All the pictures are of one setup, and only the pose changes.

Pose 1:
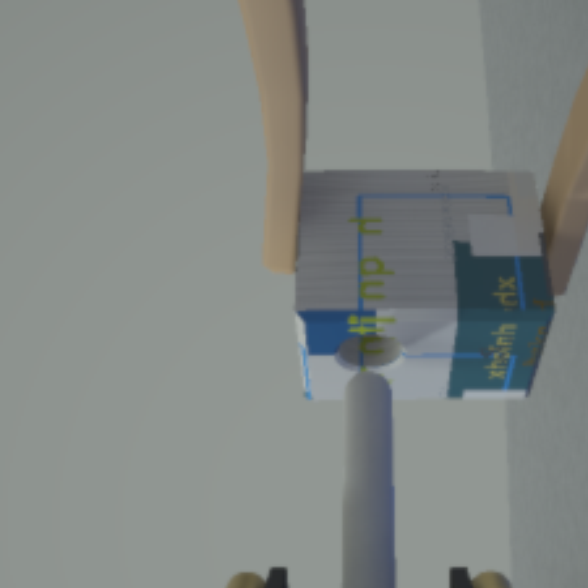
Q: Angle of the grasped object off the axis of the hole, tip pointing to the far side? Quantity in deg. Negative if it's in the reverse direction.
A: 5
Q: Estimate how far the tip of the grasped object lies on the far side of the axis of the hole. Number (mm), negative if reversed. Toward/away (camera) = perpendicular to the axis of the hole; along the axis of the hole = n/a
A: -1

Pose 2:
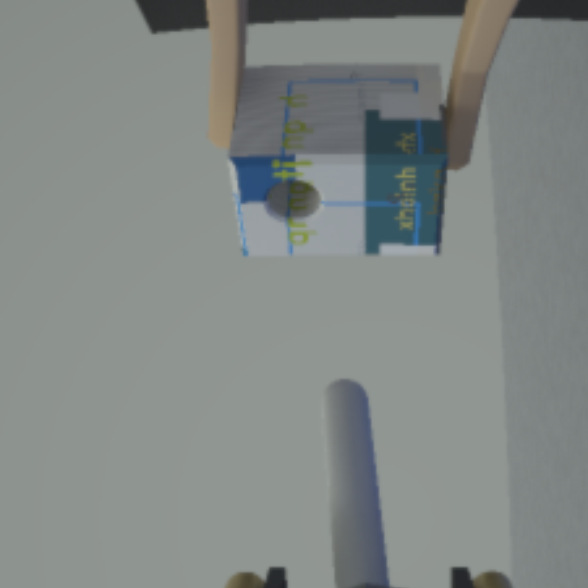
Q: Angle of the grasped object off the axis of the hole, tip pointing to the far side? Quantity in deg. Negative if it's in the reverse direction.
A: 4
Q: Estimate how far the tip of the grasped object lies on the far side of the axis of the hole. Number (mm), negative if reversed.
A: -1

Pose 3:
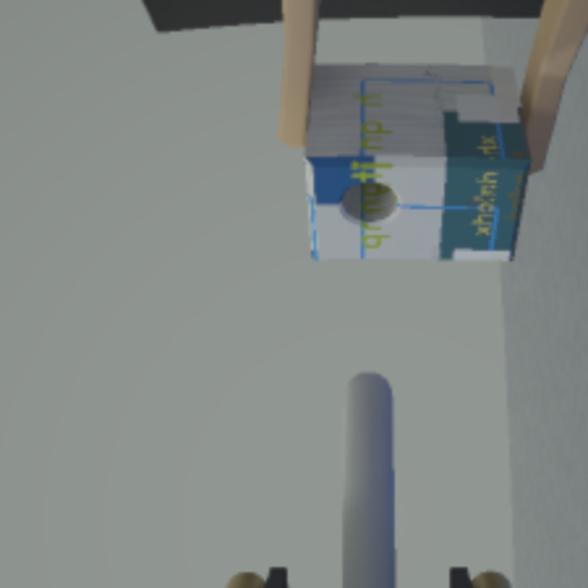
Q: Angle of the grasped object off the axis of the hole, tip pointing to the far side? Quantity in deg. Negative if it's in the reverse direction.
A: 0
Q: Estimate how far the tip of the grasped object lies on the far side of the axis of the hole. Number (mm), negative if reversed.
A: 0

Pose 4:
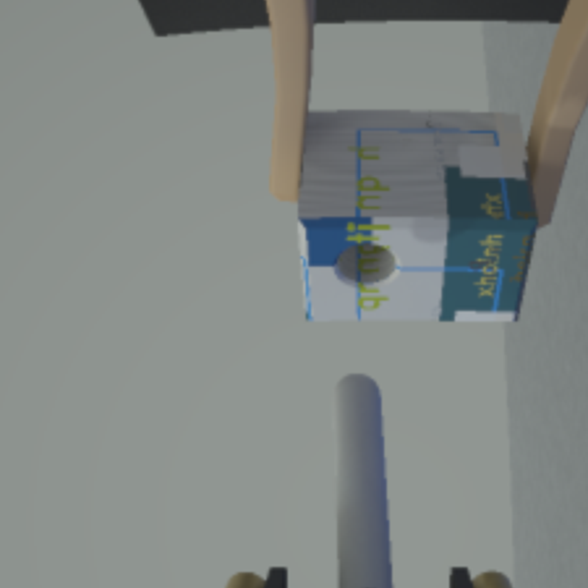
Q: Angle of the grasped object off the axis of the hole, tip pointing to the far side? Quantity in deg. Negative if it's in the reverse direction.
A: 1
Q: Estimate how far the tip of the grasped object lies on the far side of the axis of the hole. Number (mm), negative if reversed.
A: 0

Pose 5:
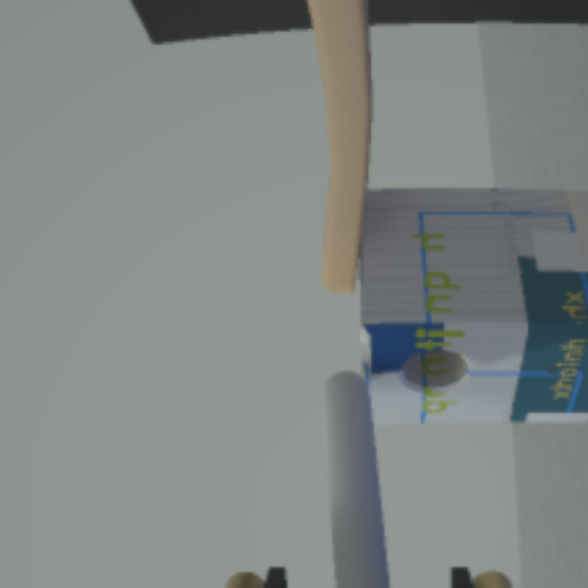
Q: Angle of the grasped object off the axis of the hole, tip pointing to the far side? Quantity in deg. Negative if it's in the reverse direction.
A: 0

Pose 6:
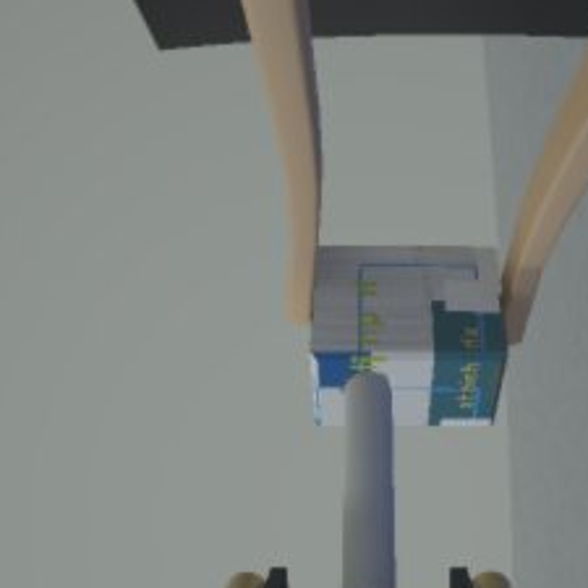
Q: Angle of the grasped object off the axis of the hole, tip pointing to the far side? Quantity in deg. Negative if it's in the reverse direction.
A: 0
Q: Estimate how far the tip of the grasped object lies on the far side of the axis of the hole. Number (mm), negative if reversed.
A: -32

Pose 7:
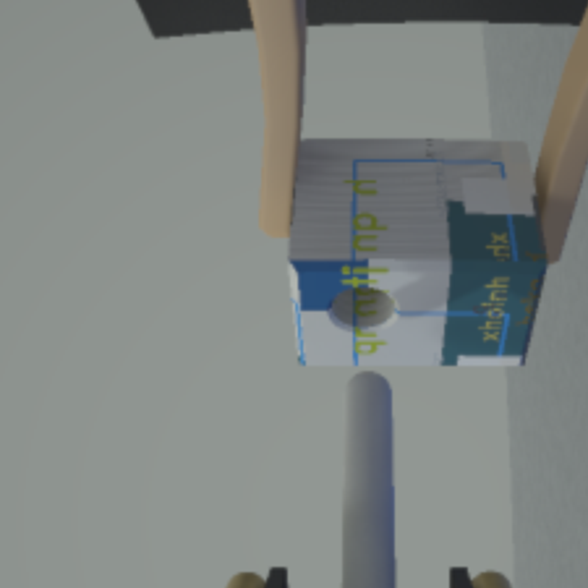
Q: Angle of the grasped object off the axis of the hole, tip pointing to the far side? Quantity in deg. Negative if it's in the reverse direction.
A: 0
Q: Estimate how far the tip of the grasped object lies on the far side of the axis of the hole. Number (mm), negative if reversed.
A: 2
